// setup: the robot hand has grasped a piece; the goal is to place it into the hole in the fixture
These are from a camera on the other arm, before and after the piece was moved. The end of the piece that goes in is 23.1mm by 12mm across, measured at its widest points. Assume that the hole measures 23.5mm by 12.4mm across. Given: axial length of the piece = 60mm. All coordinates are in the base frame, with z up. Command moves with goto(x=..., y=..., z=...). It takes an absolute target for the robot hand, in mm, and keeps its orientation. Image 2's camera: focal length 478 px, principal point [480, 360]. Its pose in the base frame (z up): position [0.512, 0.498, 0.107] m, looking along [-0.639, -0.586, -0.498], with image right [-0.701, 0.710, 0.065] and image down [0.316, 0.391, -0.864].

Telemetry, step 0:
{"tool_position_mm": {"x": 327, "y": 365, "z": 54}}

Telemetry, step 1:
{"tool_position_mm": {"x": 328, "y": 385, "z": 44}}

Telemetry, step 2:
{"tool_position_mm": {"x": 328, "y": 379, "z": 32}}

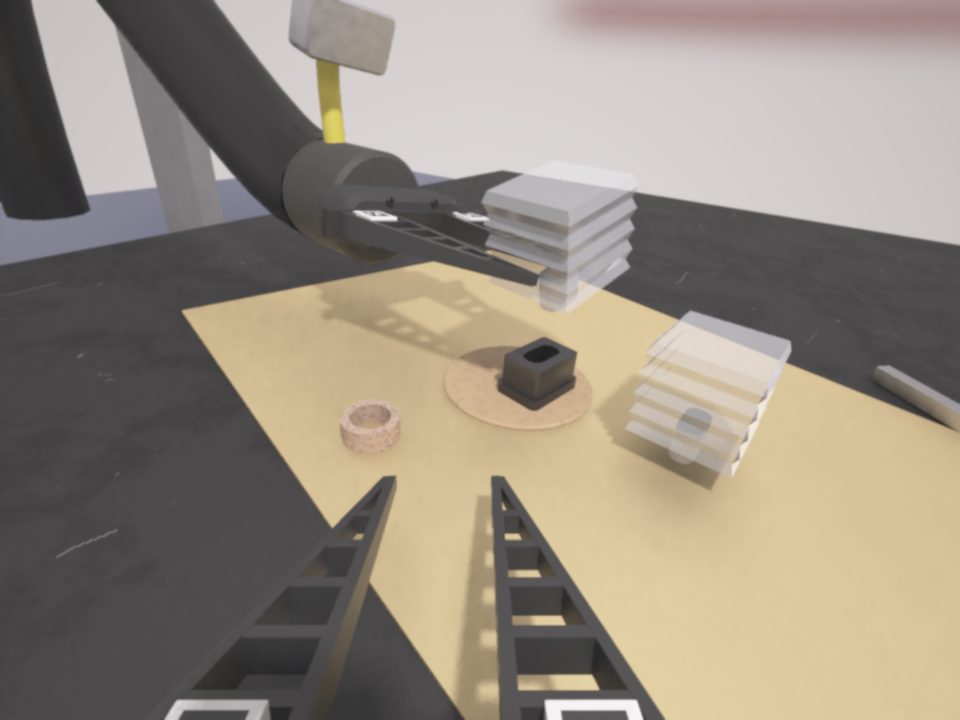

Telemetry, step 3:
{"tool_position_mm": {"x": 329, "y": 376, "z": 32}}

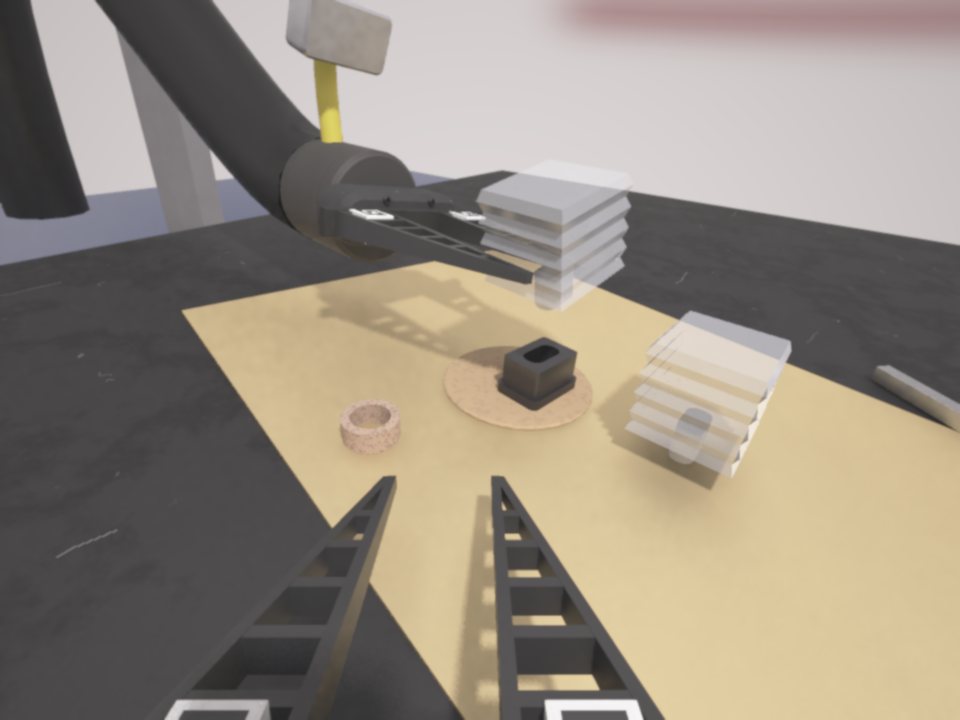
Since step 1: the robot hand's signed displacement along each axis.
{"x": 1, "y": -9, "z": -12}
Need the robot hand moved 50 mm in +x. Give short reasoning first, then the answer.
Now at {"x": 329, "y": 376, "z": 32}
Move by {"x": 50, "y": 0, "z": 0}
x: 329 + 50 = 379
y: 376 + 0 = 376
z: 32 + 0 = 32
So: goto(x=379, y=376, z=32)
